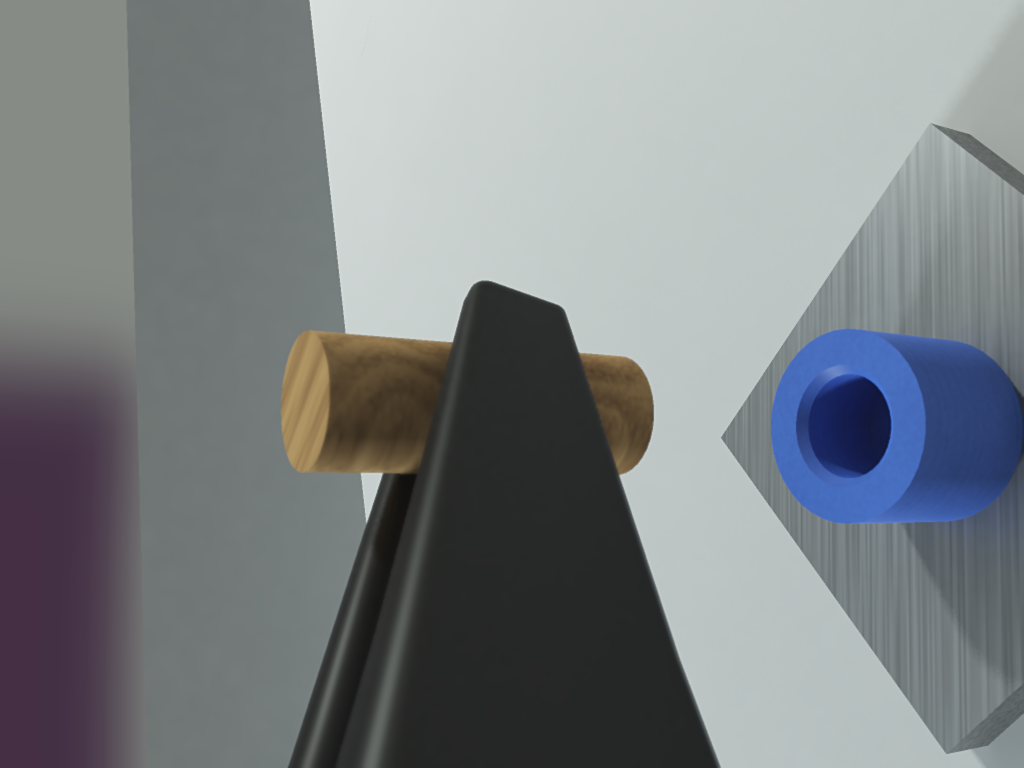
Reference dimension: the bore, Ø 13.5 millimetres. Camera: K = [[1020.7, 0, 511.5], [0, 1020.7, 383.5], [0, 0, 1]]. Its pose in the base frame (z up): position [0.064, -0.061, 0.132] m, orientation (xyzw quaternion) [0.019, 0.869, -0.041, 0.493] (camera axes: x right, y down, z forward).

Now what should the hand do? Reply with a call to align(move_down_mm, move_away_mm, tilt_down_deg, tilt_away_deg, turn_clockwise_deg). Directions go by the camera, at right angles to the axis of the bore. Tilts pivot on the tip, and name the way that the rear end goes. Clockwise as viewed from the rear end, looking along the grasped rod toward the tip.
align(0.0, 0.1, 0, 0, 0)

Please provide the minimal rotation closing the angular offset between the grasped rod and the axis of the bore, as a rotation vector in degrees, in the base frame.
[0, 0, 0]

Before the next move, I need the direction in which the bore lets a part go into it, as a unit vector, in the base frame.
[0.00, 0.00, -1.00]

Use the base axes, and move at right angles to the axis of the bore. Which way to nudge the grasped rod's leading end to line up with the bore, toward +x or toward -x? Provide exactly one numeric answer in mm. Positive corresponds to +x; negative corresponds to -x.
0.1

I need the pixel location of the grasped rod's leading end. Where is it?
(616, 415)

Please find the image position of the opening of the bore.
(842, 425)

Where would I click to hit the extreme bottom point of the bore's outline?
(840, 478)

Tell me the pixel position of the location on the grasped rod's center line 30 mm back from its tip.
(363, 404)

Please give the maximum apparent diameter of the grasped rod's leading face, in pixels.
119 px

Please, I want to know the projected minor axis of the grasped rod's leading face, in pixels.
71 px

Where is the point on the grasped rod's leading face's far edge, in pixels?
(582, 413)

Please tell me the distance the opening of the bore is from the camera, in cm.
13.8 cm

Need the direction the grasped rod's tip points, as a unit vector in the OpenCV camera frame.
[0.86, 0.05, 0.51]

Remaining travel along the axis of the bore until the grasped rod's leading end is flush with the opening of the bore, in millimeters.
36.1 mm

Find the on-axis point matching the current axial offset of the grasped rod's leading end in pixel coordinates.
(616, 415)

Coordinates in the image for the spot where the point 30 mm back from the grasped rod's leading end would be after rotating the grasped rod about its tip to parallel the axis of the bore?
(363, 403)
